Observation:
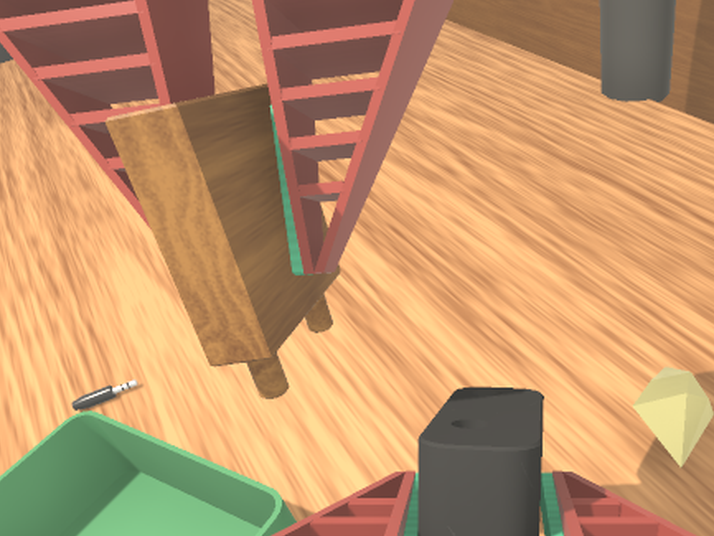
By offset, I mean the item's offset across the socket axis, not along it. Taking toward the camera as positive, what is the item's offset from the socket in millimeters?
-11 mm

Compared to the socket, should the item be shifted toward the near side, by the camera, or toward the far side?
Toward the near side, 11 mm.

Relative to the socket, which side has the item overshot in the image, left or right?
Left

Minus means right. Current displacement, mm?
31 mm

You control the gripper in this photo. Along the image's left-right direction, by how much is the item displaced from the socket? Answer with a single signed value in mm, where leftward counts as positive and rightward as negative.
+31 mm

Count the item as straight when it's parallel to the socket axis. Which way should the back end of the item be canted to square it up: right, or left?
It should be canted right.

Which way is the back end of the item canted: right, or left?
It's canted left.

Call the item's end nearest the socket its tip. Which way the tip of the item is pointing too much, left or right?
It points too much to the right.

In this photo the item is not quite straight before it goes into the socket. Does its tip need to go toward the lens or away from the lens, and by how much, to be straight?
Toward the lens, 16°

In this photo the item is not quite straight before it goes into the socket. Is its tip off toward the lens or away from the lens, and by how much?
Away from the lens, 16°
